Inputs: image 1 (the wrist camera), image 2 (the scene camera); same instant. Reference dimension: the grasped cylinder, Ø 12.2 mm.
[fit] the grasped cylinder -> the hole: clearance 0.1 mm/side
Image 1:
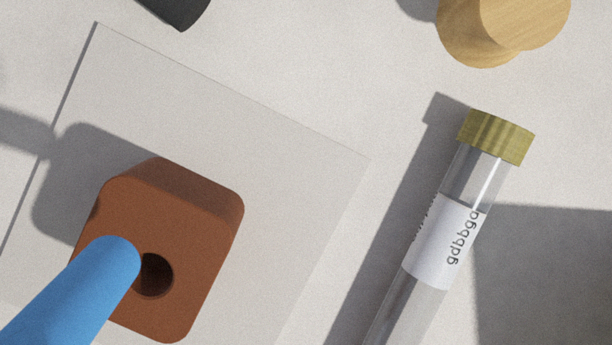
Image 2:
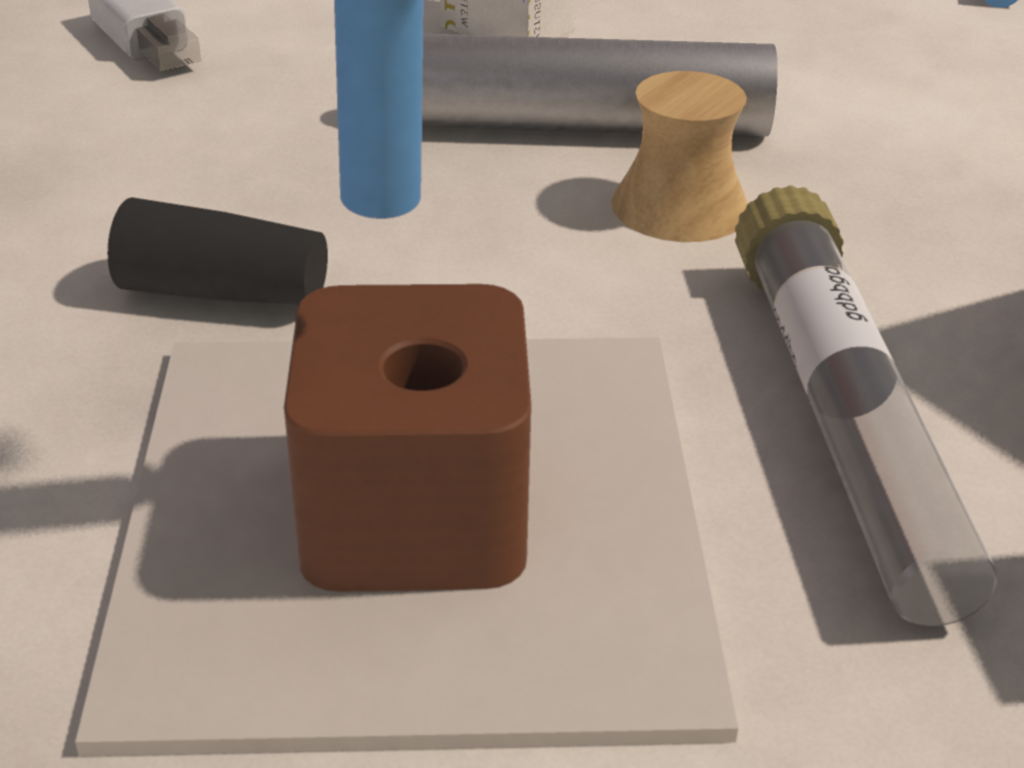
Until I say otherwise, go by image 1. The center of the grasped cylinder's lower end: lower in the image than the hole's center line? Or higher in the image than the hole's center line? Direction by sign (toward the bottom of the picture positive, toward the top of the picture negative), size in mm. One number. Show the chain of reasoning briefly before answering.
Tip at [112, 261], hole at [148, 275]
Gap along the axis ≈ 23.6 mm
Pushed straight in, it lands at [144, 230]
Its miss has a component of 45.6 px toward the top of the picture
Scale that way ≈ 3.61 px/mm
Offset = 45.6 / 3.61 = 12.6 mm
So: -12.6
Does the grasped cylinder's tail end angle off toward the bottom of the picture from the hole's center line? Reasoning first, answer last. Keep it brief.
Tip at [112, 261]
20 mm back along its center line: [72, 309]
If it were straight, that would be at [71, 300]
The difference has a component of 8.6 px toward the bottom of the picture
At about 5.29 px/mm, that's 8.6 / 5.29 = 1.6 mm
Its tail end leans asin(1.6 / 20) = 5° that way, so its tip points toward the top of the picture
So: yes
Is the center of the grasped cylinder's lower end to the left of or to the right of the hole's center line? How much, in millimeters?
0.4 mm left
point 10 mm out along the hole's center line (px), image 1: [137, 291]
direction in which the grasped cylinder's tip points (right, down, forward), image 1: [-0.01, -0.26, 0.97]
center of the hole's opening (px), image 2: [423, 363]
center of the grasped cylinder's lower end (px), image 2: [380, 195]
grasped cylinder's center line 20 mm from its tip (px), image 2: [379, 78]
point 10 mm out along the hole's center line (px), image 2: [421, 310]
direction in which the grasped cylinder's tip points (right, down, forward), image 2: [-0.05, 0.75, 0.66]
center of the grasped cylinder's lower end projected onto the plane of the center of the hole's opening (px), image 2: [386, 323]
